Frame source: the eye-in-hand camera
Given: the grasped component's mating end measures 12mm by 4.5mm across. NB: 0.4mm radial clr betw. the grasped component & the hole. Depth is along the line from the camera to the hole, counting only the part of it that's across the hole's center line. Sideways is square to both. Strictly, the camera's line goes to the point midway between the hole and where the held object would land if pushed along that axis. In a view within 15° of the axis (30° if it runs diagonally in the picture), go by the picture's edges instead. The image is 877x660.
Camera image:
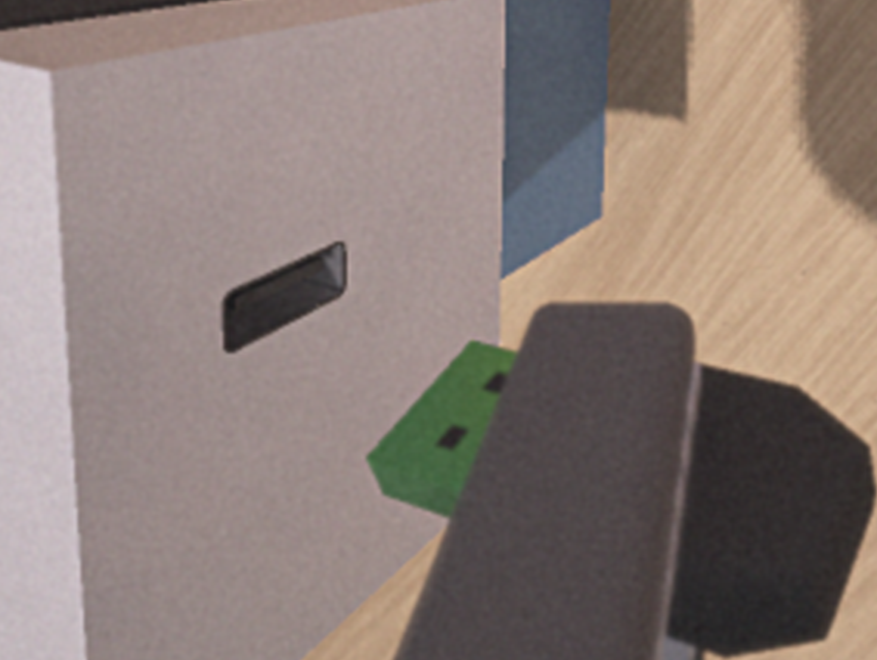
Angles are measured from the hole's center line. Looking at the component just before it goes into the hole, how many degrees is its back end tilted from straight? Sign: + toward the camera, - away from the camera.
+5°
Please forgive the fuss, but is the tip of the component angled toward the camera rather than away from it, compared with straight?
No
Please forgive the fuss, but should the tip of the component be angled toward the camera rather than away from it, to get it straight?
Yes
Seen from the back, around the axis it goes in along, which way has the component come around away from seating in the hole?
Counterclockwise
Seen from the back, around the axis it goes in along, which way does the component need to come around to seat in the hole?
Clockwise
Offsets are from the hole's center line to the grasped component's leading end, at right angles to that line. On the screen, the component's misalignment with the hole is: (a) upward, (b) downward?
(b) downward
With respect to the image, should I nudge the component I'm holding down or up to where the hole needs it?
up
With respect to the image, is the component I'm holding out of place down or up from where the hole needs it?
down
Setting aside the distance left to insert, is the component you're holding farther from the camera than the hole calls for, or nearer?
Nearer
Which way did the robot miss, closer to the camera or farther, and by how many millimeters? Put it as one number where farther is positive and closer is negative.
-4.3 mm
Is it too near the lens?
Yes
